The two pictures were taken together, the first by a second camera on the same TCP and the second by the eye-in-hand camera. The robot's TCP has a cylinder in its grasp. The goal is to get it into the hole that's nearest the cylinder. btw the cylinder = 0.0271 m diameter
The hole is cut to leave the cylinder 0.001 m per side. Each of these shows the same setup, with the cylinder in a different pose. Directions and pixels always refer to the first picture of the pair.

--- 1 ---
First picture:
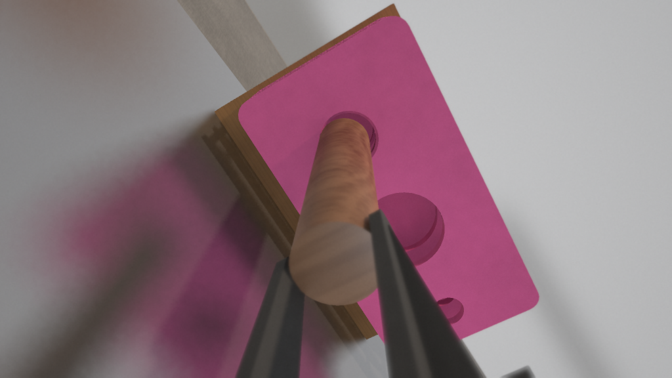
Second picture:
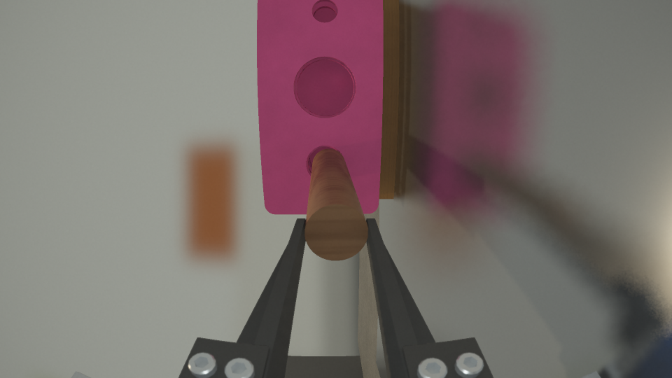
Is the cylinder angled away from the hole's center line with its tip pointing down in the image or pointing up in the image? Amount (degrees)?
1° up
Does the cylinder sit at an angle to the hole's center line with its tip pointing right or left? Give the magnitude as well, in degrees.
1° right
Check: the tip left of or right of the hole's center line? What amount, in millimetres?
2.6 mm left
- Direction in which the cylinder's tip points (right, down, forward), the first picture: [0.03, -0.37, 0.93]

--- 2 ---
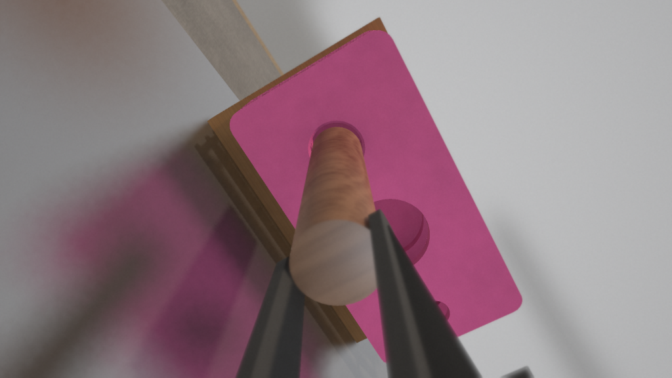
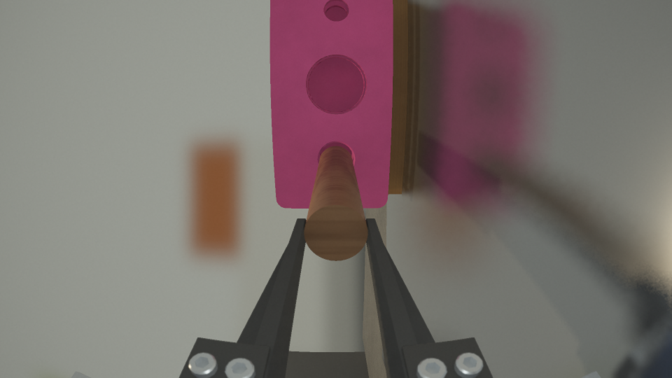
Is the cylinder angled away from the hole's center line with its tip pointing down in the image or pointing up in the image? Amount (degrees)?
0°
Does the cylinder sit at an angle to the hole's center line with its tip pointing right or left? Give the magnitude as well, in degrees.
0°
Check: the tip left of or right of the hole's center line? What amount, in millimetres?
0.2 mm right
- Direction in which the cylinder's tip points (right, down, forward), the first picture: [0.00, -0.33, 0.94]

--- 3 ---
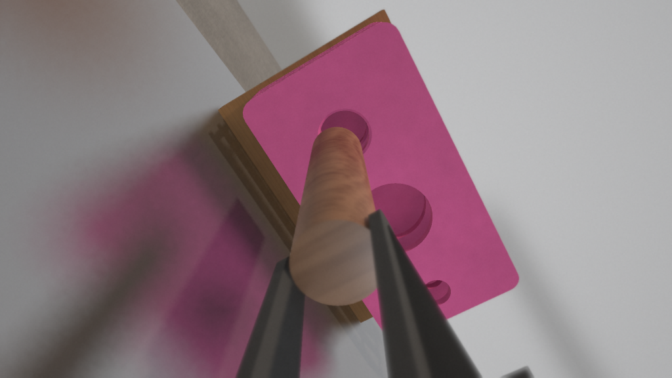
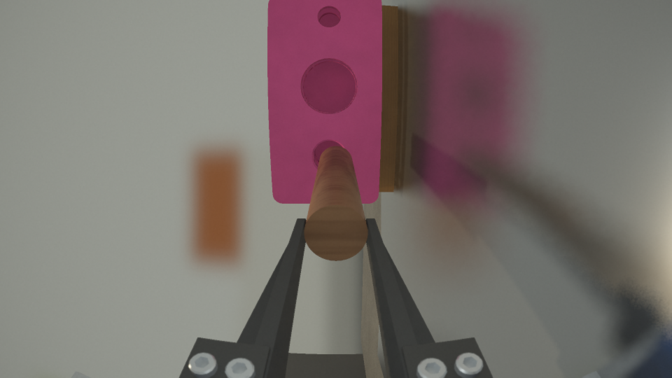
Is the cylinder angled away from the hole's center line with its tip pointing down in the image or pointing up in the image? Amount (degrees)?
1° down
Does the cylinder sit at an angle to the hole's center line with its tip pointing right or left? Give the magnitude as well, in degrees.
1° right
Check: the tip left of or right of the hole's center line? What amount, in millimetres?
5.0 mm left
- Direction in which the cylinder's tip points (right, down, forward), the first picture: [0.00, -0.33, 0.94]

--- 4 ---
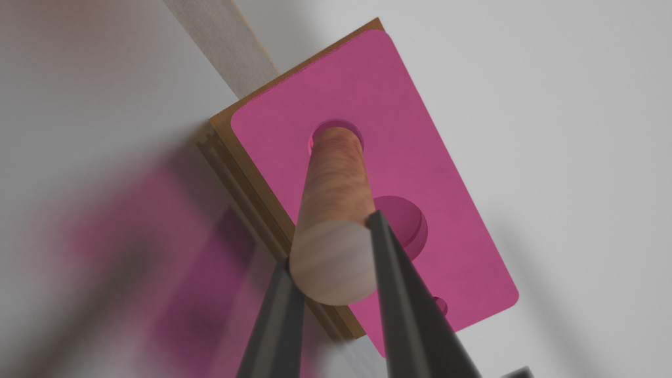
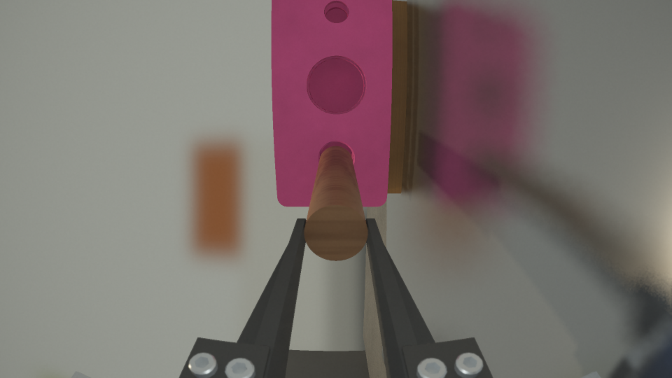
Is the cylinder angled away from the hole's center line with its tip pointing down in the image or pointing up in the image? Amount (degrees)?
0°
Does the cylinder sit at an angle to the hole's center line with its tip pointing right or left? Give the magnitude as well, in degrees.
0°
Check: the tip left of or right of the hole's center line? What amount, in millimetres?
0.5 mm right
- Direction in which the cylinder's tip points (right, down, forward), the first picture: [0.00, -0.33, 0.94]

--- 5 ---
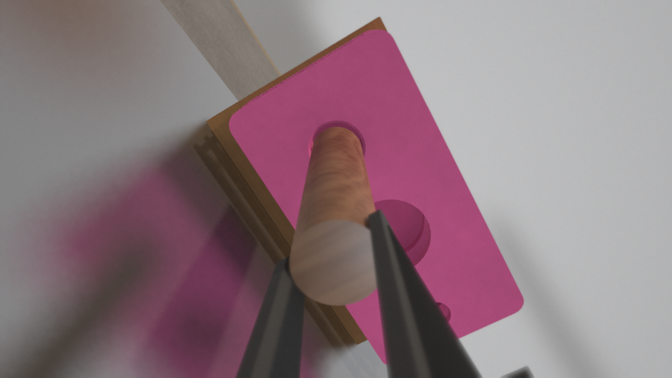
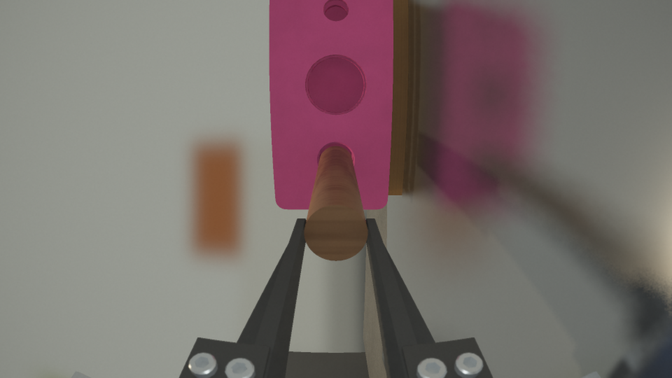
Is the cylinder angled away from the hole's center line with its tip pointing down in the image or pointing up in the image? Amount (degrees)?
0°
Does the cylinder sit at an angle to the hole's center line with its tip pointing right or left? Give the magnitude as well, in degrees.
0°
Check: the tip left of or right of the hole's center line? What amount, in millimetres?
0.0 mm
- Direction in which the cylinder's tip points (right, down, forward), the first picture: [0.00, -0.33, 0.94]

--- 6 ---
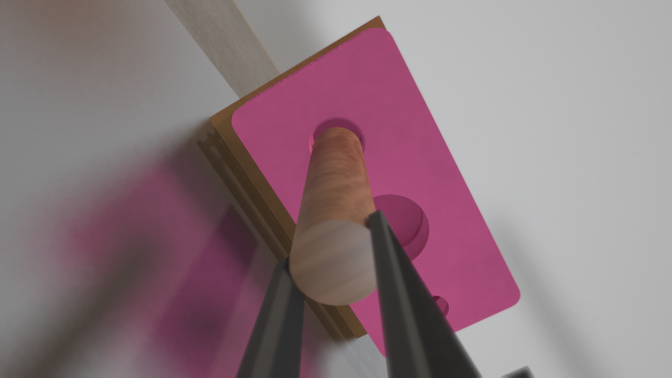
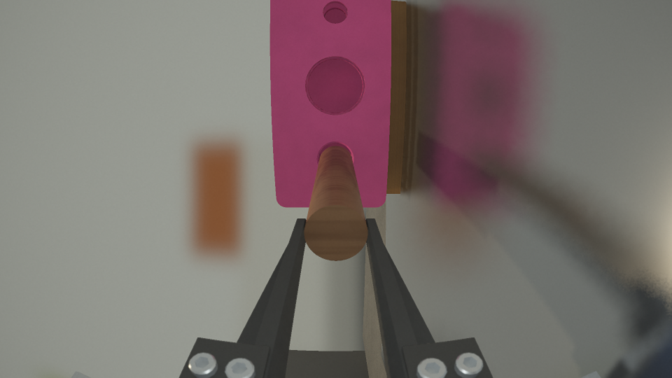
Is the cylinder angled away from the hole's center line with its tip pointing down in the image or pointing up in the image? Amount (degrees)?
0°
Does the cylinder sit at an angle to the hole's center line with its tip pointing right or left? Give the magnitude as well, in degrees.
0°
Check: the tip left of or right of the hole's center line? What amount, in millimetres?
0.1 mm right
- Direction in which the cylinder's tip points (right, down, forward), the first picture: [0.00, -0.33, 0.94]
